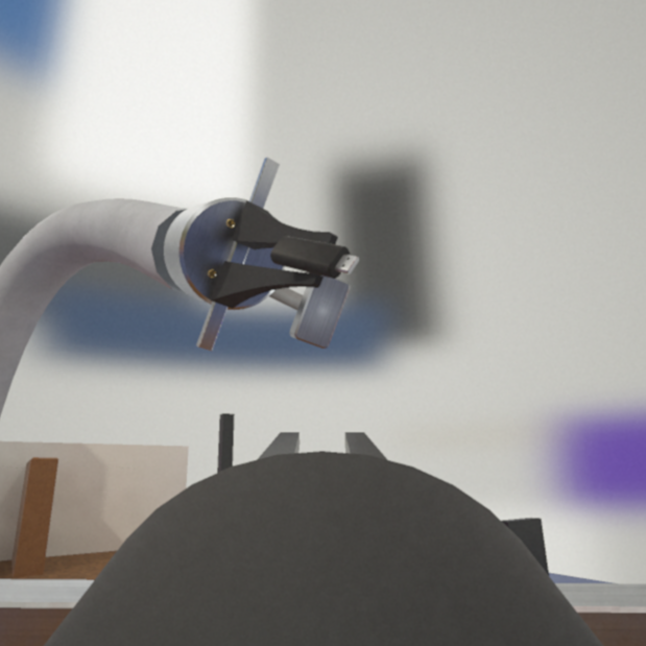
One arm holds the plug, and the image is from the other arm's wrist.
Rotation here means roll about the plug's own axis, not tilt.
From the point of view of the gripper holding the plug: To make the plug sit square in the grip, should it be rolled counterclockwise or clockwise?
Clockwise
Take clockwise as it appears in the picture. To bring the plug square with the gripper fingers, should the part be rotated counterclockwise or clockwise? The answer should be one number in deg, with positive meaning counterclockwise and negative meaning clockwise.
20
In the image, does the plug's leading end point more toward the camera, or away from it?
Toward
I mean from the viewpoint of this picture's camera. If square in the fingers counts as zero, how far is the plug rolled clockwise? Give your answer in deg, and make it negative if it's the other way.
20
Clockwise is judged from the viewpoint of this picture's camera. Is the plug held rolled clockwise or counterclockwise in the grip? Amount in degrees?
Clockwise, 20°
